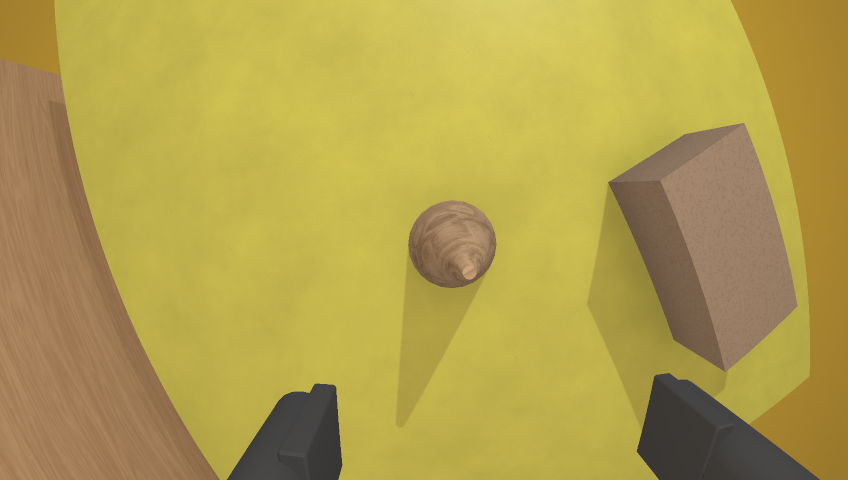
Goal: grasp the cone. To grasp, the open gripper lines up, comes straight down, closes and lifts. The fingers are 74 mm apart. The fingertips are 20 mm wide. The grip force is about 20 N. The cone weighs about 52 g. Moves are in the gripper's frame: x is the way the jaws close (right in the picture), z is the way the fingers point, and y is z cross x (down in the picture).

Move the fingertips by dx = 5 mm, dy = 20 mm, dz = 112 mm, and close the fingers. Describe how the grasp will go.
The fingers miss it, and close on air.
